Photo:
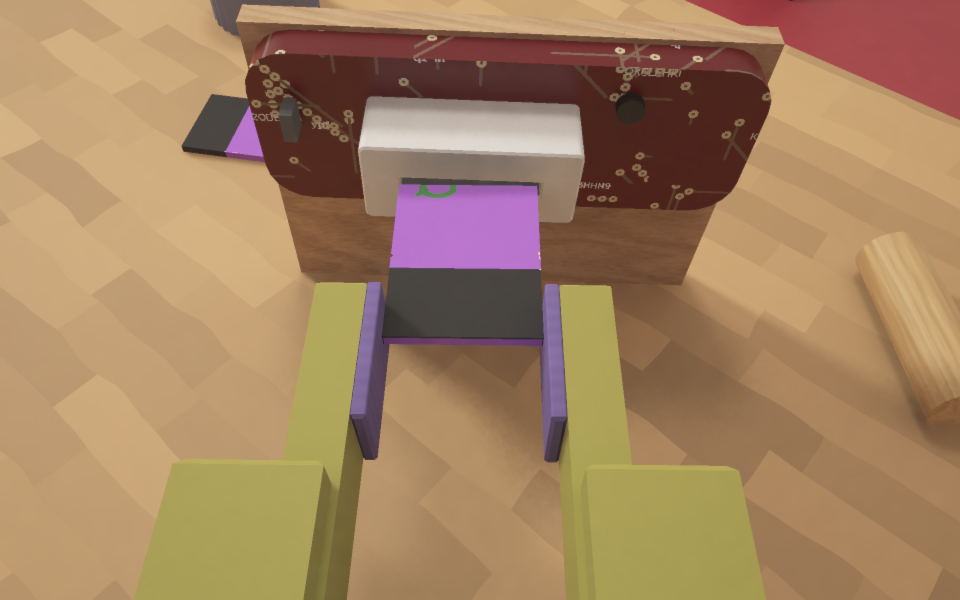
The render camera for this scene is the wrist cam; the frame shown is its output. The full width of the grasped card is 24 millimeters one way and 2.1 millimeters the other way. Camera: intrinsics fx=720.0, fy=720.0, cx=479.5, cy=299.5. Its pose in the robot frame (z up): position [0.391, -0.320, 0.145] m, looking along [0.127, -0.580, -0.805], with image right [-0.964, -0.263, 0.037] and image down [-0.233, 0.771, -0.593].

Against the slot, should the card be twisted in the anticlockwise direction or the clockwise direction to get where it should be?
clockwise
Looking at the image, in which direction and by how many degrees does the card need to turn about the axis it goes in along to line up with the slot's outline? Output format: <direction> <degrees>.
clockwise 2
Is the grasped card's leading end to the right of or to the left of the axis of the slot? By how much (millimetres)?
0.4 mm left
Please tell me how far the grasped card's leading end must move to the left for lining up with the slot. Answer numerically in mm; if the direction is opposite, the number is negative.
-0.4
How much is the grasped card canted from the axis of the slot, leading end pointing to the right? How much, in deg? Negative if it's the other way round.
0
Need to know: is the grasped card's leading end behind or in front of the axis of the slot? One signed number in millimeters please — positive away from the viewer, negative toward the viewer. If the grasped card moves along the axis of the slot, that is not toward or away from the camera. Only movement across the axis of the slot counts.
-2.4
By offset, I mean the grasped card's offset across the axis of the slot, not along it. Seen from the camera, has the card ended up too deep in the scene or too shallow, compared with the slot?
Too shallow
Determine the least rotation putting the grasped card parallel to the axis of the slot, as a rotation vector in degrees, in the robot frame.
[0, 0, 0]
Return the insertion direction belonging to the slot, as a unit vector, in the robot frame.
[0.25, -0.97, 0.00]
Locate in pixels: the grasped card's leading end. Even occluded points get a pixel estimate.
(468, 188)
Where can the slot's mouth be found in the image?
(470, 188)
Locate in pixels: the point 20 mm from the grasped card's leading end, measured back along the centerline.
(465, 278)
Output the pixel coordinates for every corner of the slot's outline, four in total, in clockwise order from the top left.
(400, 178), (541, 184), (539, 197), (400, 192)
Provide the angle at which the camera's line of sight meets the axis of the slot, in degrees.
45
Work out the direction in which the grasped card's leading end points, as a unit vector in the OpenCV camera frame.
[0.02, -0.80, 0.59]
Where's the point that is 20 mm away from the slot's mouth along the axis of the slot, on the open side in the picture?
(467, 275)
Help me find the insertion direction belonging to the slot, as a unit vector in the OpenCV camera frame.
[0.01, -0.80, 0.59]
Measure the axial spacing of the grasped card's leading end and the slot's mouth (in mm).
2.6
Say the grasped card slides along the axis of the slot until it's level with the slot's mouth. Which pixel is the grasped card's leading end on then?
(468, 178)
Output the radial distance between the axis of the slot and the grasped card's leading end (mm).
2.5
